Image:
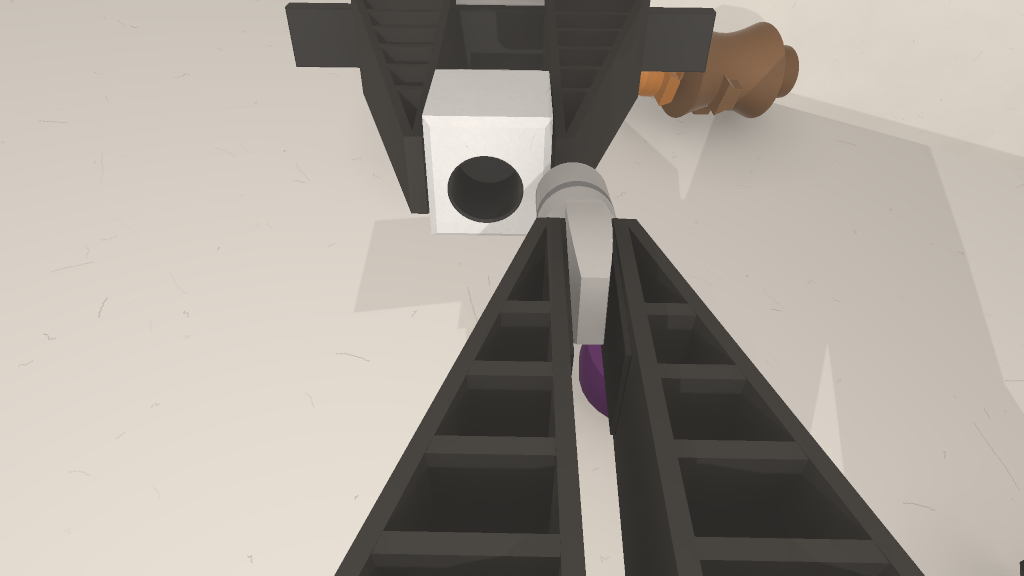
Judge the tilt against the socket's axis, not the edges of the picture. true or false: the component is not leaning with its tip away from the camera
false
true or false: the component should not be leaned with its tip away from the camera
true
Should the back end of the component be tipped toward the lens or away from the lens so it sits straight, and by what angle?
Away from the lens, 8.2°
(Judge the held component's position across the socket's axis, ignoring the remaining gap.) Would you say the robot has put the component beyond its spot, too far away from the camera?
No
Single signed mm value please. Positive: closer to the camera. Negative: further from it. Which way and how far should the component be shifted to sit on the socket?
-1.7
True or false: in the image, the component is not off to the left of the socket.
True
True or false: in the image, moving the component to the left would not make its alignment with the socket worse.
True
